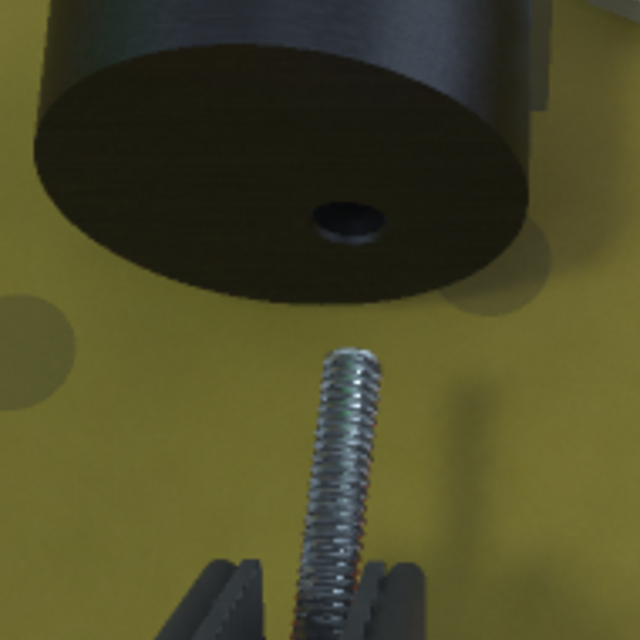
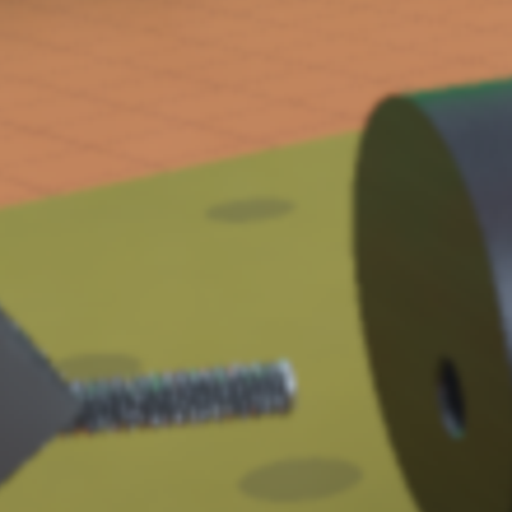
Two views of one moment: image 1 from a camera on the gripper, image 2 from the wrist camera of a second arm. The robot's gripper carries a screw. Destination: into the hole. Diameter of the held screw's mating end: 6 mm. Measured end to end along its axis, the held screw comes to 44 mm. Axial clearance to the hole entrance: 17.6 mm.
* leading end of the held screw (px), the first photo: (354, 361)
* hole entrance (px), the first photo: (348, 223)
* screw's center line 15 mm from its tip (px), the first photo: (337, 501)
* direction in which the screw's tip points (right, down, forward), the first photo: [0.07, -0.95, 0.31]
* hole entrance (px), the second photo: (450, 395)
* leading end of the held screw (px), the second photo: (288, 388)
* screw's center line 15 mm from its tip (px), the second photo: (140, 402)
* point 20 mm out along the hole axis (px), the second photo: (265, 430)
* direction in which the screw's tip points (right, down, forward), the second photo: [0.95, -0.14, 0.29]
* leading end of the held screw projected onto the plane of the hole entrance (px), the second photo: (453, 357)
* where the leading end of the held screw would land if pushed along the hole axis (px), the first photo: (361, 200)
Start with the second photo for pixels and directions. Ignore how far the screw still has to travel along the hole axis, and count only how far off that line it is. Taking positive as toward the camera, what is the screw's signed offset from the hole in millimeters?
+3.2 mm
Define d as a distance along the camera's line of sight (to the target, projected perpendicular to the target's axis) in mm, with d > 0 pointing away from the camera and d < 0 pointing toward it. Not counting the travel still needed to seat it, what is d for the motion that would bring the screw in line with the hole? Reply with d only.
3.2
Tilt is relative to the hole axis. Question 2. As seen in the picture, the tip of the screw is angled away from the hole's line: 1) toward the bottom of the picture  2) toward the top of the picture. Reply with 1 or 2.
1
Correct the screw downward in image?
Yes
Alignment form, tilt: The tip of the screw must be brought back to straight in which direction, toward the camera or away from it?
The tip must be brought back 2° away from the camera.
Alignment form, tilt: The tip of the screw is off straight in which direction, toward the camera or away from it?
The tip is off straight by 2° toward the camera.
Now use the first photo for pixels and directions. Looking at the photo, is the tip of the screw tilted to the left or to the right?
To the right.
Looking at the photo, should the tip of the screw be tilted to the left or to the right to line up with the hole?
To the left.
